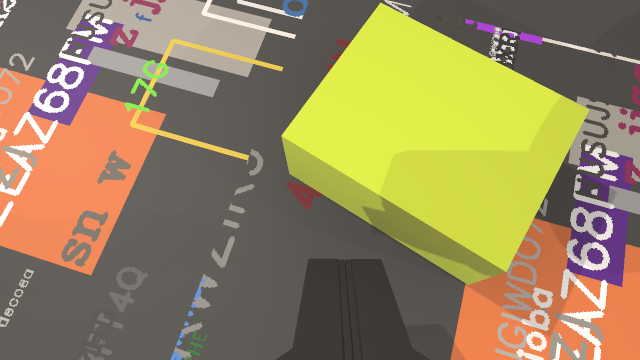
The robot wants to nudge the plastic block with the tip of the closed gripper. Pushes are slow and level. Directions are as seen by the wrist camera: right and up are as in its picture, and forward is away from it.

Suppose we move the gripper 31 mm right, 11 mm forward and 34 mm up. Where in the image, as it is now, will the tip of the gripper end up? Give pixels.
(438, 170)

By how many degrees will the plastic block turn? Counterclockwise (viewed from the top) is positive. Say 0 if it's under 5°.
23

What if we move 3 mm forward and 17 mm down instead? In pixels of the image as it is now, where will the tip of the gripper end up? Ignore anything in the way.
(343, 335)
